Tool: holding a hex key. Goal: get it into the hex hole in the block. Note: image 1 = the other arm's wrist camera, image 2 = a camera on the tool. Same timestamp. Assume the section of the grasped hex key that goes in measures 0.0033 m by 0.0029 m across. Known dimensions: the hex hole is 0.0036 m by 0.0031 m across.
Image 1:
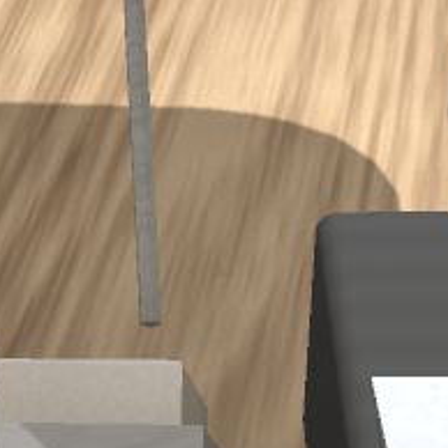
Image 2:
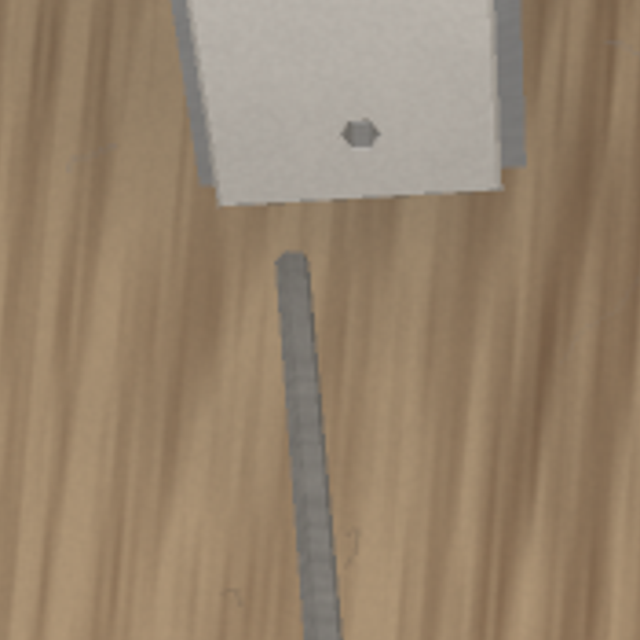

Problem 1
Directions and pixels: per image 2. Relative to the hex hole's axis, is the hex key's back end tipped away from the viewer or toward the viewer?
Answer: Away
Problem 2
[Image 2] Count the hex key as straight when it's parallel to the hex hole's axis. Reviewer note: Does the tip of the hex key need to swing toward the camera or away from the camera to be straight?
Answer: The tip needs to swing 7° away from the camera.
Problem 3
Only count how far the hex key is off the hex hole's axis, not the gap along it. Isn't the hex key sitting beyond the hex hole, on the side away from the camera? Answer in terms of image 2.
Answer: Yes
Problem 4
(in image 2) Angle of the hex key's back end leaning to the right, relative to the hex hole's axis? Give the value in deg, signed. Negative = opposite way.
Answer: 5
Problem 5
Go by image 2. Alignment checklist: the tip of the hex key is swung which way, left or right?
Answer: left
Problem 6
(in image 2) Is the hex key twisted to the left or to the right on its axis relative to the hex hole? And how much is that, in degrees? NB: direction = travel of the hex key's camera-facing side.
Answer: Hard to tell from this view: probably between 1° left and 30° right. A closer look or another angle would help.
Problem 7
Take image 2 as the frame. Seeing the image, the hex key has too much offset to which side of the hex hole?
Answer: The left
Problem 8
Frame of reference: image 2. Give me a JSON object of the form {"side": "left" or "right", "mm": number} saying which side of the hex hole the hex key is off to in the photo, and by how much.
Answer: {"side": "left", "mm": 6}
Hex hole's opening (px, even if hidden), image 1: (95, 396)
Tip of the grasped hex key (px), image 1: (151, 324)
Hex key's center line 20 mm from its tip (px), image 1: (144, 191)
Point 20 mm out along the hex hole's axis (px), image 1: (99, 253)
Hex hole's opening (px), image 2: (360, 135)
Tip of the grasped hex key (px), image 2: (291, 260)
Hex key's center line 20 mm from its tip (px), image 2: (305, 422)
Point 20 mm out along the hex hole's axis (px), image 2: (357, 268)
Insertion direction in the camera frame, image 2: [0.04, -0.69, 0.73]
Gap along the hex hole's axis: 11 mm
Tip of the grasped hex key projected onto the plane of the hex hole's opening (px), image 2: (295, 189)
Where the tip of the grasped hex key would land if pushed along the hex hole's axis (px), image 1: (149, 401)
